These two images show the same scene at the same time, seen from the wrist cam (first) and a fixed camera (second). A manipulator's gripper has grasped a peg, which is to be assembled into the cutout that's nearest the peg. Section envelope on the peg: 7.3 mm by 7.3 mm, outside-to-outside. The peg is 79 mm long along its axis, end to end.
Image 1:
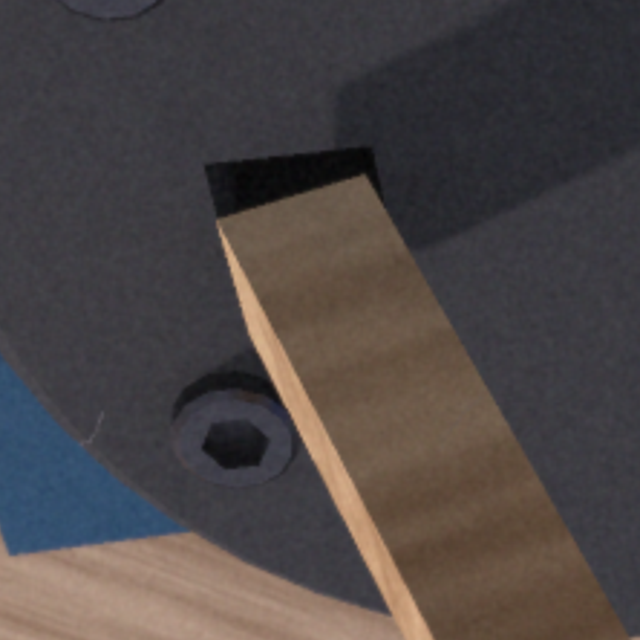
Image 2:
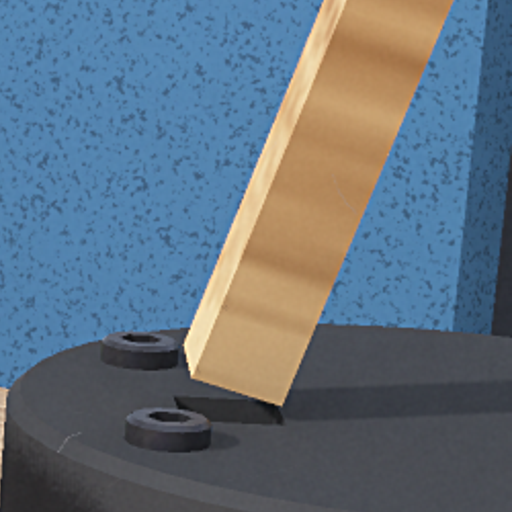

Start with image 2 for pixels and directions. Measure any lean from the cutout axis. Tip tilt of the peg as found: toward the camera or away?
As found, the tip is tilted 6° away from the camera.

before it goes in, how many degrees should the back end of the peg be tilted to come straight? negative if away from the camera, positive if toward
-6°

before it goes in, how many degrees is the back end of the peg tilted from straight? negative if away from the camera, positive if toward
+6°

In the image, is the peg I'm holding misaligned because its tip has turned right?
No

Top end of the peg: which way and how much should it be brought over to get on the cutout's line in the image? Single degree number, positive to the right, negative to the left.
-16°
